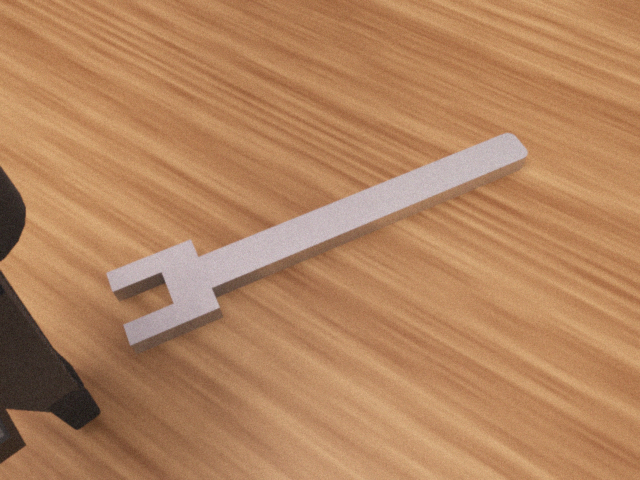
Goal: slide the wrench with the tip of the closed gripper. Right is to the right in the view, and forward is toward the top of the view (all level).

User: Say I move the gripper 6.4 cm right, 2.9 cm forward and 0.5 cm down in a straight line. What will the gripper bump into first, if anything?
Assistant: The wrench
